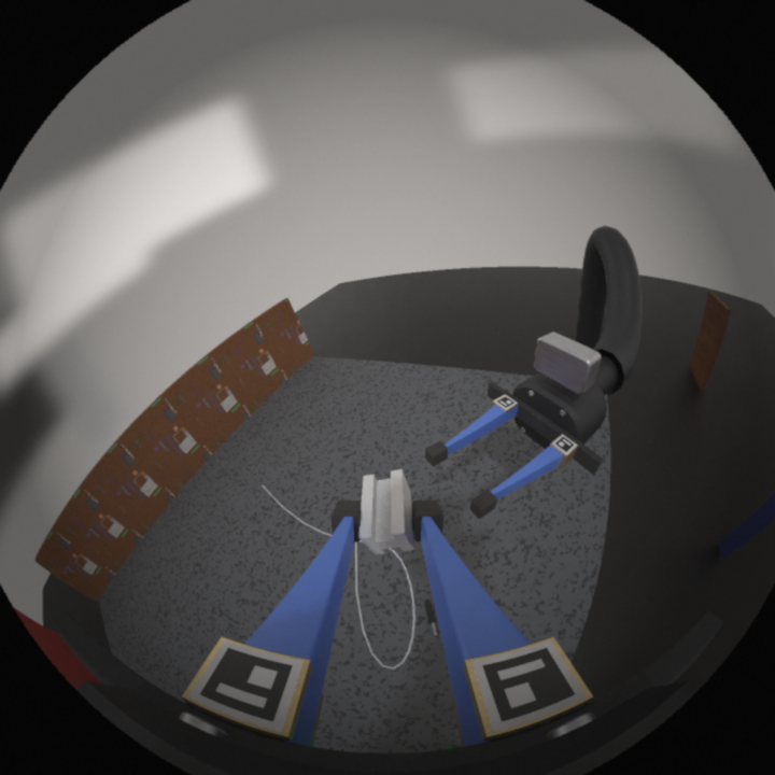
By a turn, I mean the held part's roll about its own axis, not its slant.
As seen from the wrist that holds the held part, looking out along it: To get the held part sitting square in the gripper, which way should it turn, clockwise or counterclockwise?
Clockwise
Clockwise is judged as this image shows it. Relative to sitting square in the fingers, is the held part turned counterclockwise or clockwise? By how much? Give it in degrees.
Counterclockwise, 16 degrees
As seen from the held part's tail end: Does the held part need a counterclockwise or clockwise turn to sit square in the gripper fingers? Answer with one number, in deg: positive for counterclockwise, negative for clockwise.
-16
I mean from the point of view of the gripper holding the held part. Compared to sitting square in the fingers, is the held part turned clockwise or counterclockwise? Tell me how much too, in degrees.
Counterclockwise, 16 degrees
